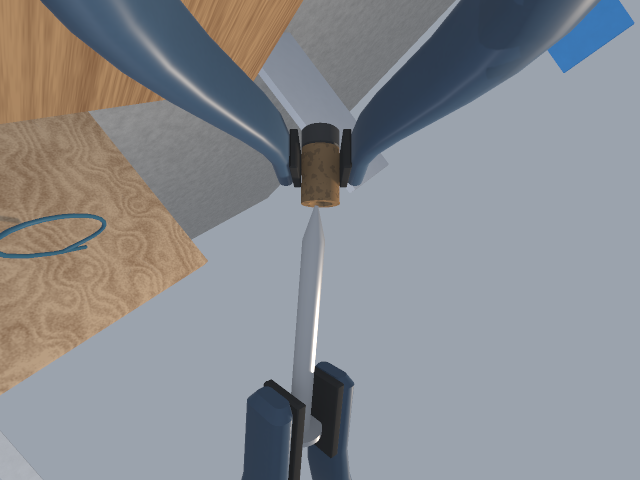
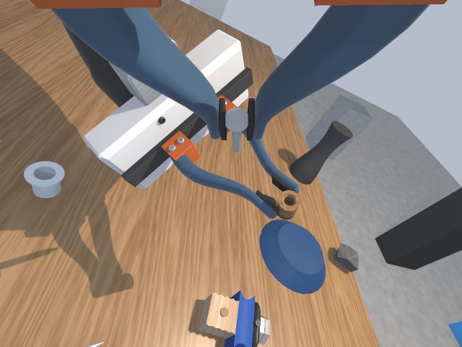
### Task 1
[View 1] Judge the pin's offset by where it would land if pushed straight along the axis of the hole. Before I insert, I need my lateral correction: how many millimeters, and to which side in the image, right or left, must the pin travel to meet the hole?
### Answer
0.9 mm, right
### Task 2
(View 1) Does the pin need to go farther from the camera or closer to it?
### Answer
Farther from the camera, by 40.2 mm.
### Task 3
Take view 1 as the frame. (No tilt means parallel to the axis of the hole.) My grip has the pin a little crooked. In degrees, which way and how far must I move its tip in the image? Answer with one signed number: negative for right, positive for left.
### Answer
5°
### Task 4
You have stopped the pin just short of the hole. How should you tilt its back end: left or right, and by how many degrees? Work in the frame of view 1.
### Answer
Right, 5°
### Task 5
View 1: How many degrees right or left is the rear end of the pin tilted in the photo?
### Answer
5° left.
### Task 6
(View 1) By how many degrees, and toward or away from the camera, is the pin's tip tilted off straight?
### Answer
14 degrees, toward the camera.
